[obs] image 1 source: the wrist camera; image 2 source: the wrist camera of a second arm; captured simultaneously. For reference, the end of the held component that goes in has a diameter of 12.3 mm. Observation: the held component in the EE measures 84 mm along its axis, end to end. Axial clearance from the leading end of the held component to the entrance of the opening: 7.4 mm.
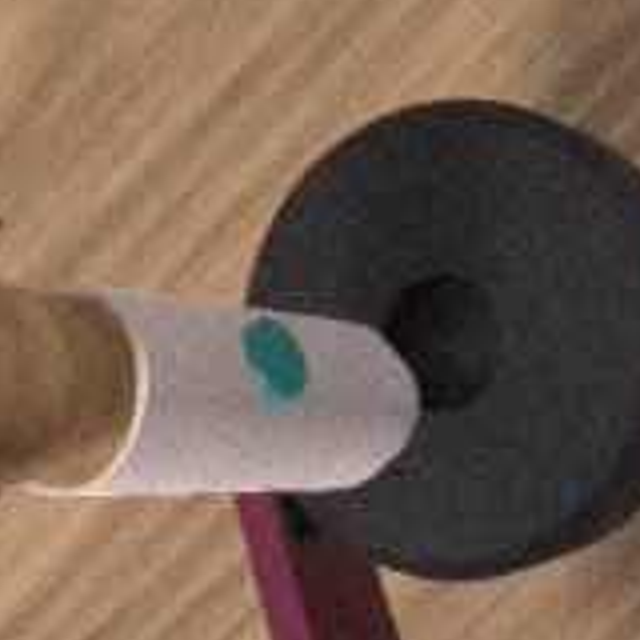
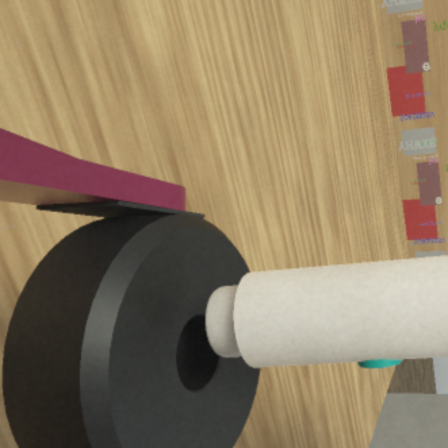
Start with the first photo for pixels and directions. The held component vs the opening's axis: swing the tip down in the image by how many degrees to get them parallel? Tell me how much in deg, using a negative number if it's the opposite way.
-3
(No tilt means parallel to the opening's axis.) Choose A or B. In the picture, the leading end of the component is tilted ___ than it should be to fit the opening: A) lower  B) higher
A
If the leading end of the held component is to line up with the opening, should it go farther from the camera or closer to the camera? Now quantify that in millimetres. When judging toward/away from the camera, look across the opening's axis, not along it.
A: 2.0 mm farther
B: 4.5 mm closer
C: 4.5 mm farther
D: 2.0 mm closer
B
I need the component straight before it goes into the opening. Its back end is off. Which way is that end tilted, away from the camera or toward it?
Away from the camera.
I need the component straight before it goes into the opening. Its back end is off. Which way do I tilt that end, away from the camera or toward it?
Toward the camera.
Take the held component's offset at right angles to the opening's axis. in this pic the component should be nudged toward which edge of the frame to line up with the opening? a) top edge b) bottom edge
a
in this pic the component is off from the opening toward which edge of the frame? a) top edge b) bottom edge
b
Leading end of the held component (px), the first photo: (369, 406)
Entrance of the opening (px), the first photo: (440, 342)
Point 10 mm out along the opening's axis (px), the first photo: (398, 341)
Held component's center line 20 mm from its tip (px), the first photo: (249, 399)
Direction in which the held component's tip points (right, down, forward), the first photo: [0.43, 0.18, 0.88]
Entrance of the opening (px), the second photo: (201, 352)
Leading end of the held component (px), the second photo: (222, 321)
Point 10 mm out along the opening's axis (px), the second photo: (250, 353)
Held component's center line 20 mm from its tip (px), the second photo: (334, 313)
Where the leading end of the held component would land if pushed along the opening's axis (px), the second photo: (184, 321)
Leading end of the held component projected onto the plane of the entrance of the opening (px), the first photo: (401, 404)
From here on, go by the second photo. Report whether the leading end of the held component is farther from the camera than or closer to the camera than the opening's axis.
Closer
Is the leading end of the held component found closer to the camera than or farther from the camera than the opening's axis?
Closer
